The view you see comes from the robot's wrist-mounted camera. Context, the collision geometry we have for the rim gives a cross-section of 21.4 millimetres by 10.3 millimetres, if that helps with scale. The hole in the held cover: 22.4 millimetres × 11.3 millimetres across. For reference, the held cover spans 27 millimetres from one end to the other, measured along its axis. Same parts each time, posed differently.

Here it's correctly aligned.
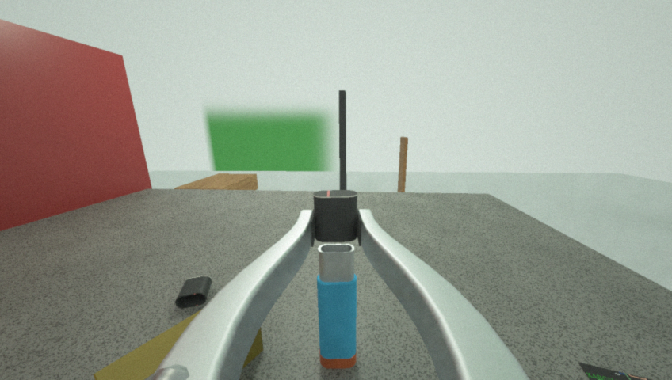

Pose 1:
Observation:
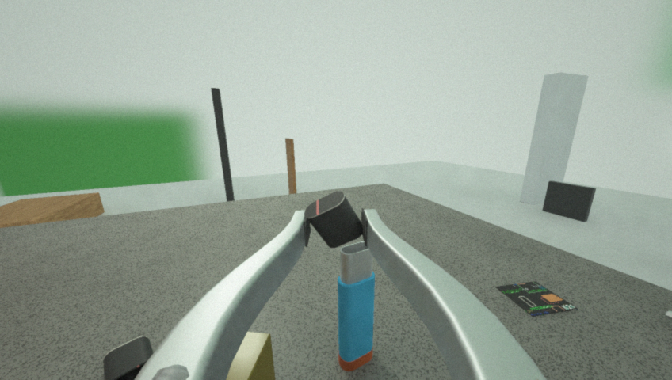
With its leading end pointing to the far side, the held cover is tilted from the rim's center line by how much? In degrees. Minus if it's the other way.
+21
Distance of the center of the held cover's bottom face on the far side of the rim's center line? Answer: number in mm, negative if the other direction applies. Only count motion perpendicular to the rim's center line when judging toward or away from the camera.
+1
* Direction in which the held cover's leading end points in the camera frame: [0.46, 0.74, 0.50]
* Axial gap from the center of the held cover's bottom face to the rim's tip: 7 mm

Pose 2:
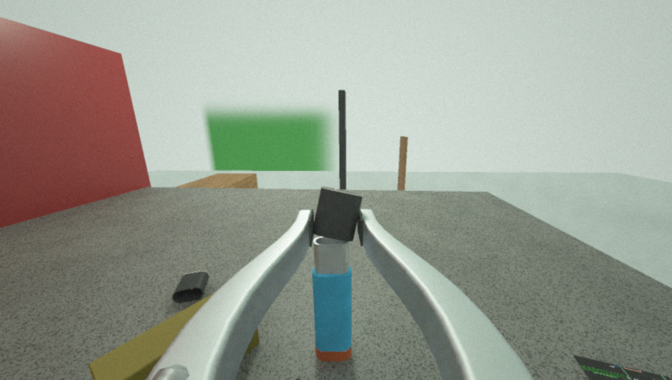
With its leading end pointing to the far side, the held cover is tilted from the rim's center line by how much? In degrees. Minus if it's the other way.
-12
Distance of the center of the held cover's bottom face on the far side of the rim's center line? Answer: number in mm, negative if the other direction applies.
-3
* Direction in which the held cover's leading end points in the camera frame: [-0.21, 0.98, 0.05]
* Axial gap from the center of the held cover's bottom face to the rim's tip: 4 mm

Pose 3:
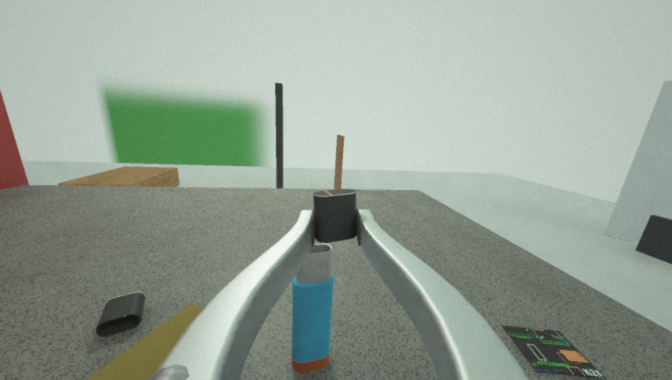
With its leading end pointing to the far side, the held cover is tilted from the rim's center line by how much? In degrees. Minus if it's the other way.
-4
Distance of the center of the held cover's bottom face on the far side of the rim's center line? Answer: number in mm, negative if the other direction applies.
+3
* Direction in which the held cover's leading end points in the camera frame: [0.03, 0.98, 0.19]
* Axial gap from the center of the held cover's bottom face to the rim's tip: 7 mm

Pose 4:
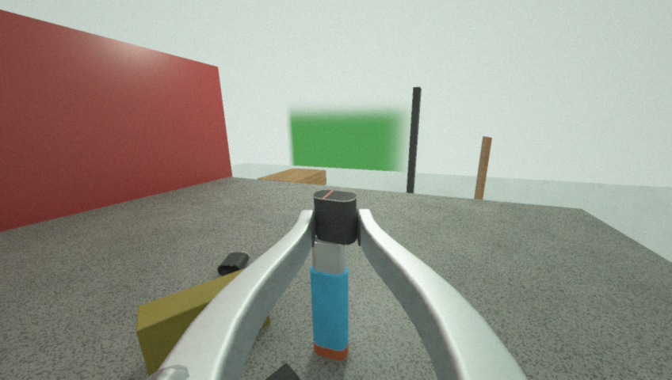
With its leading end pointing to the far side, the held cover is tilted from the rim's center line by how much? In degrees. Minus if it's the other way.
+5
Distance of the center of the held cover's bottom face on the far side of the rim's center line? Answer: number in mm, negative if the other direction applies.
-4
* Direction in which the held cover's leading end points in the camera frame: [0.04, 0.94, 0.34]
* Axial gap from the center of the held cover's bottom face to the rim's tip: 4 mm

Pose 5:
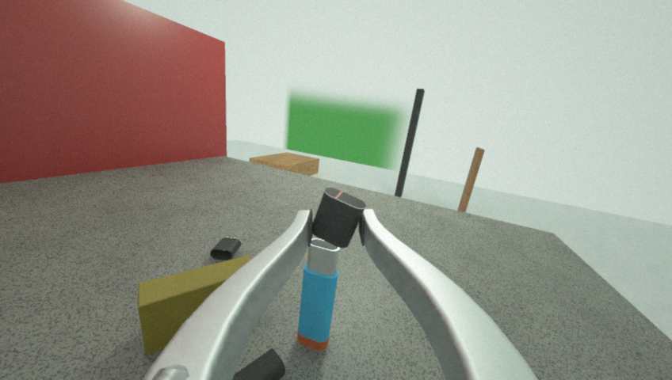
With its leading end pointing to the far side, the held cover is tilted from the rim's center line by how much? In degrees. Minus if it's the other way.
+4
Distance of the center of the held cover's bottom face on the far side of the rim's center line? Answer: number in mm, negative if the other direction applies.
-15
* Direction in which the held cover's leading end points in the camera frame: [-0.33, 0.88, 0.35]
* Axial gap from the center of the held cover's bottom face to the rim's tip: 15 mm

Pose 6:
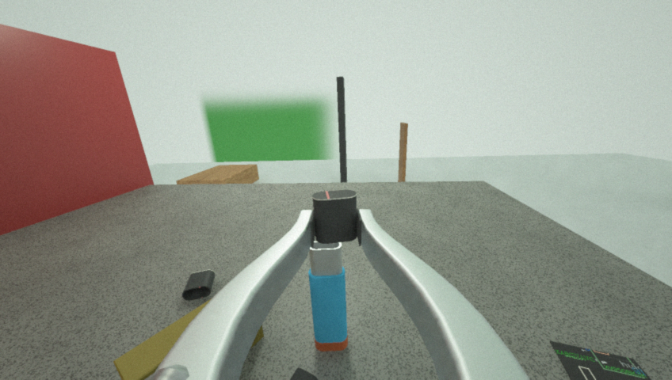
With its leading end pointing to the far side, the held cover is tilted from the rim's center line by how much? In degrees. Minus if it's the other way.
0
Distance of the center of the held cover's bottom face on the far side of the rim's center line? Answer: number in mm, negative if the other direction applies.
-11
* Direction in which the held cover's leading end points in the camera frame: [0.04, 0.95, 0.31]
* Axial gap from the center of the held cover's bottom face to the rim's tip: 12 mm

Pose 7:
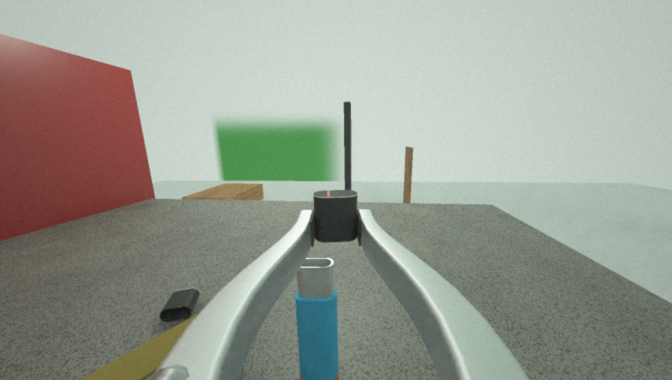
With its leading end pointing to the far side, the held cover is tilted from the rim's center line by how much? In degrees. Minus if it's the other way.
+2
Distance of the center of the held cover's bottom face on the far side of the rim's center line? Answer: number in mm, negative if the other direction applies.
+6
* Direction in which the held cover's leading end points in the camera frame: [0.02, 0.97, 0.26]
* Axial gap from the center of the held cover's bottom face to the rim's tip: 13 mm
